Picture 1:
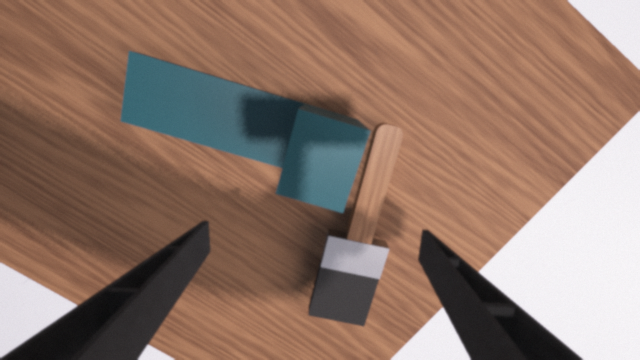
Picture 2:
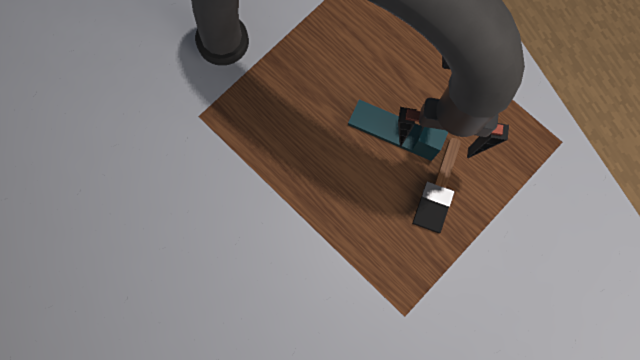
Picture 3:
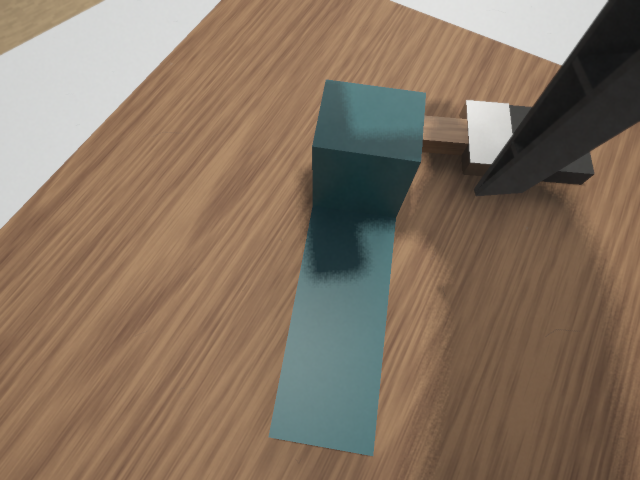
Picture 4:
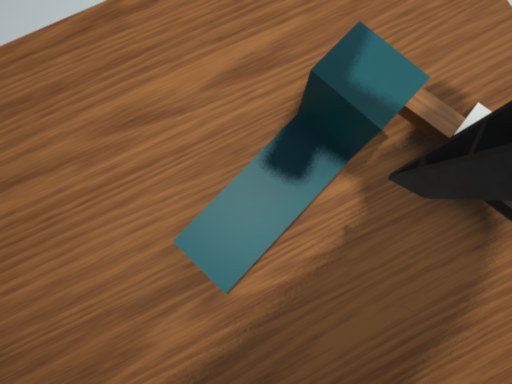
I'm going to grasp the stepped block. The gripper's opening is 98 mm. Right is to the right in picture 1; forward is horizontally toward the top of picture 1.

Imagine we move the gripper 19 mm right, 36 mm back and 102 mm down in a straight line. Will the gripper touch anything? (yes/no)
yes
